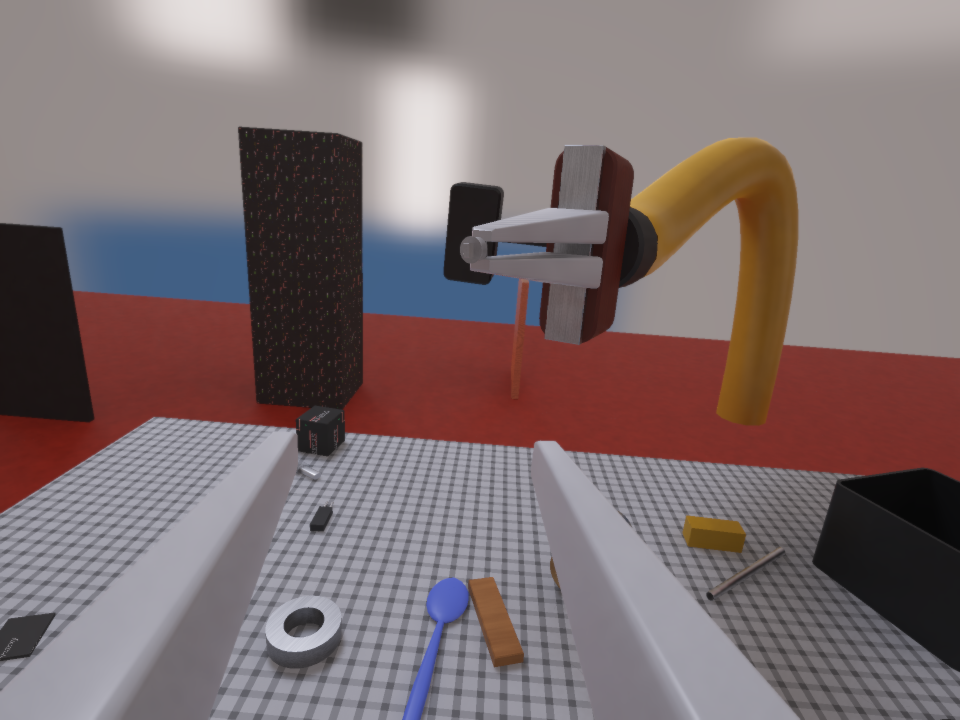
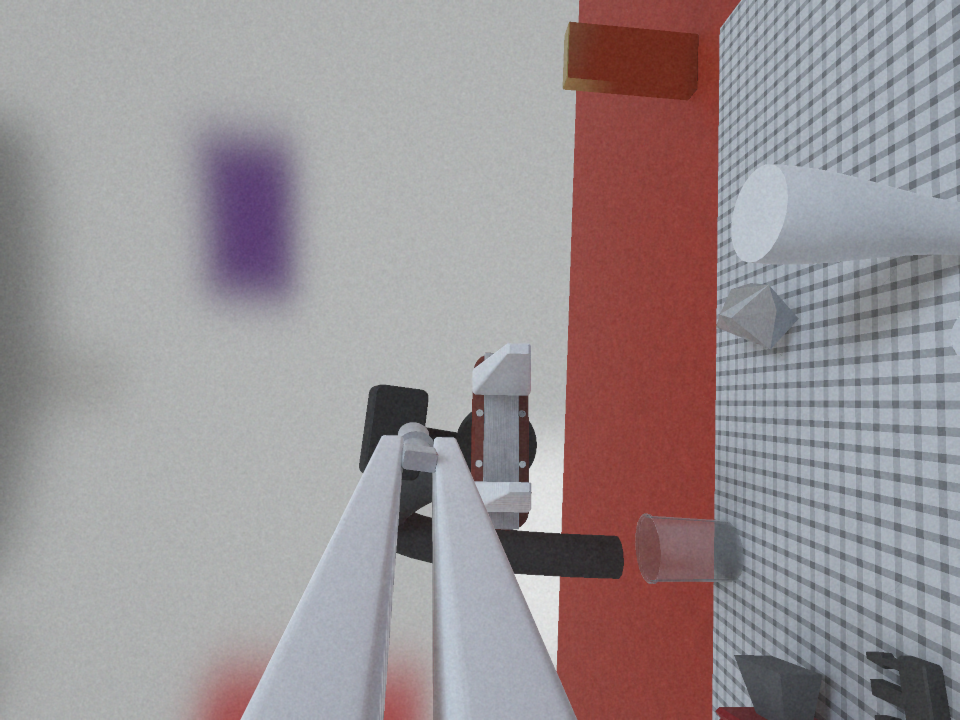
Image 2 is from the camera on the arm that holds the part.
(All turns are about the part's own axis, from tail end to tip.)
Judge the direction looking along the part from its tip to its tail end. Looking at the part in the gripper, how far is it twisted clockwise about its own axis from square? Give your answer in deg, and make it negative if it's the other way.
-6
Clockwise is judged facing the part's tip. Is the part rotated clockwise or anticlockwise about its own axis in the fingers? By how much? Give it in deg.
6° anticlockwise
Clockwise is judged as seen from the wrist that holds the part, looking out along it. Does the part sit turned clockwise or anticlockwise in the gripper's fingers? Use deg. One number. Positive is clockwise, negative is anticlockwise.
6
